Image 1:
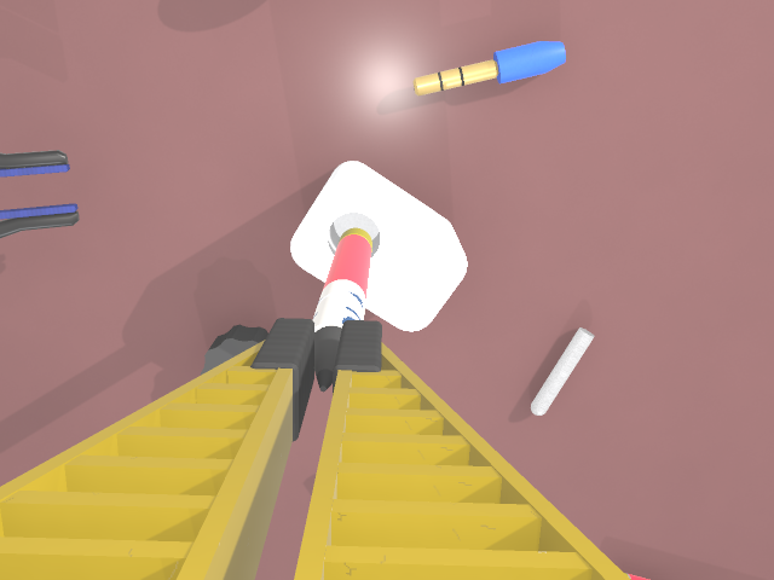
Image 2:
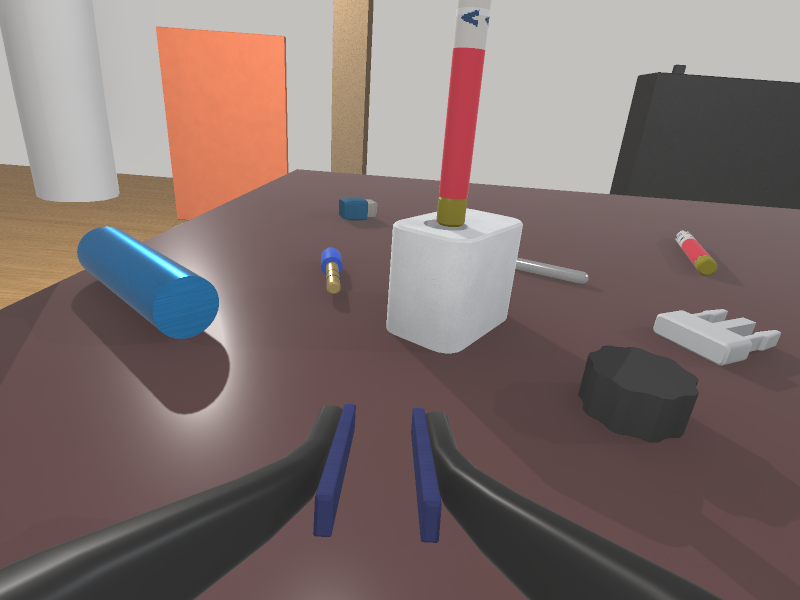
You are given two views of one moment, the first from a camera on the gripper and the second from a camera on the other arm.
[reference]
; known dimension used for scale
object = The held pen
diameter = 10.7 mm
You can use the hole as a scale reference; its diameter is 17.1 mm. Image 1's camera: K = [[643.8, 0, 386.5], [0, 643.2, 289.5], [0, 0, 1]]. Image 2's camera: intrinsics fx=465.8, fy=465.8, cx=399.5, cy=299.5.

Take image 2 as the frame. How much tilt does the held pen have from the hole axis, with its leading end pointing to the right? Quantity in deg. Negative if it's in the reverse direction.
0
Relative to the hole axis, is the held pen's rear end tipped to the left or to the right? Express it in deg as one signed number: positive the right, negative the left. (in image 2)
0
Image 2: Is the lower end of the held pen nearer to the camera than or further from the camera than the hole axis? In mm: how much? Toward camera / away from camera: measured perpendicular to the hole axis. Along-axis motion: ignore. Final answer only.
0.7 mm further
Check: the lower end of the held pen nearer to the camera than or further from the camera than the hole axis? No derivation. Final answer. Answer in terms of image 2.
further
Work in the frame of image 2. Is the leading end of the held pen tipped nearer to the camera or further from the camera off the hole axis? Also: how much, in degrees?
0°
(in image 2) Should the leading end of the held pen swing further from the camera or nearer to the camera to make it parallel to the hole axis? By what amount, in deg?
0°
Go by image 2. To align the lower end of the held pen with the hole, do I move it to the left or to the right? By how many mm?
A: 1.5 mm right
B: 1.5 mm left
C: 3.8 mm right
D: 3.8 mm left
B
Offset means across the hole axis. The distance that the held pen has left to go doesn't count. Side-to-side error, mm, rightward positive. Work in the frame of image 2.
1.5 mm
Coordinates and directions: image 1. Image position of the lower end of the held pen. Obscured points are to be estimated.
(355, 243)
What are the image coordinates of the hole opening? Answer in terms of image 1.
(353, 238)
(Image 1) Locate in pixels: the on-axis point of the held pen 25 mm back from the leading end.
(351, 263)
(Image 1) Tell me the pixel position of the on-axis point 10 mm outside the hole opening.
(352, 246)
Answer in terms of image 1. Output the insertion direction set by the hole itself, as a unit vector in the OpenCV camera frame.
[0.00, -0.31, 0.95]
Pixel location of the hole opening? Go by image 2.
(445, 224)
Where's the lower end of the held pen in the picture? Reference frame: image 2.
(450, 224)
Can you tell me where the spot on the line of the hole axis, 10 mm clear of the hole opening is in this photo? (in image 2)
(448, 198)
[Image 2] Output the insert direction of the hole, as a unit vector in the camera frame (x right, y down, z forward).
[-0.07, 0.92, 0.38]
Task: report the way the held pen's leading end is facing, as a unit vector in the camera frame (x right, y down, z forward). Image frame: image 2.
[-0.07, 0.92, 0.39]
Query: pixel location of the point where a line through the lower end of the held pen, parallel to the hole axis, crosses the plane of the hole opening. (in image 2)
(450, 224)
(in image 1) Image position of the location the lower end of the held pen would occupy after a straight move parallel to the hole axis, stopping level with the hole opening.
(355, 243)
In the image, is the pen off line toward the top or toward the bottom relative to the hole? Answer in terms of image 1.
Toward the bottom
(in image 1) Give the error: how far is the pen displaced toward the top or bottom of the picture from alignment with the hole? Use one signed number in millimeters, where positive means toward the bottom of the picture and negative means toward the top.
+1.6 mm
